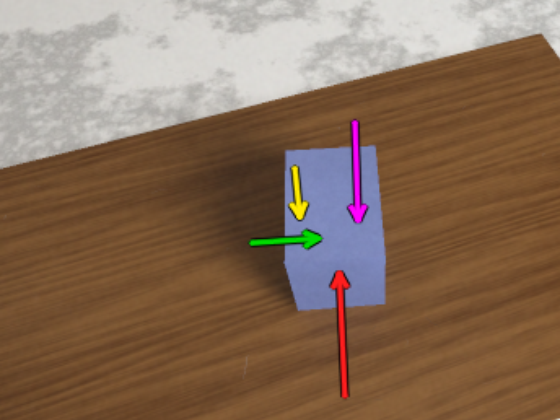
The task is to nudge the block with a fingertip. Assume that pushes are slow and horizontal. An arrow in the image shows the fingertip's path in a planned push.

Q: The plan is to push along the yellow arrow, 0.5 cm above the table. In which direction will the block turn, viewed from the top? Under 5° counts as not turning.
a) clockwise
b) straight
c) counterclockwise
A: c

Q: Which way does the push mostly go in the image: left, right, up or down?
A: down

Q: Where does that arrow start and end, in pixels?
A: From (294, 168) to (299, 217)
